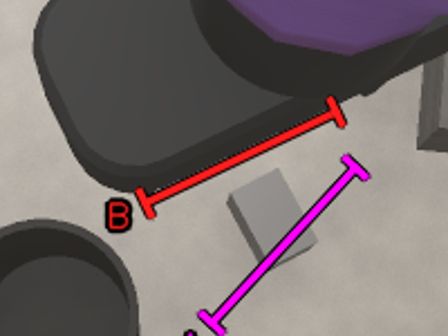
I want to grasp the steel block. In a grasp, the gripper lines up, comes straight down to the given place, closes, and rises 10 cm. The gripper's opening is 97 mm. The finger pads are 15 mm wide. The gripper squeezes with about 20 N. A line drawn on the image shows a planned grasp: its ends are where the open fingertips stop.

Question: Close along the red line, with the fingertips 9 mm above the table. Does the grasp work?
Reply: No
